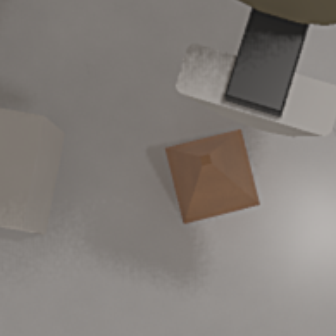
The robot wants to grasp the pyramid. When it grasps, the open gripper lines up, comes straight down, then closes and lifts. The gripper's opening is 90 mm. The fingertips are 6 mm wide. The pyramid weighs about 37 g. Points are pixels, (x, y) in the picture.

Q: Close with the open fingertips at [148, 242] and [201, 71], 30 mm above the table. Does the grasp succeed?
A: No.
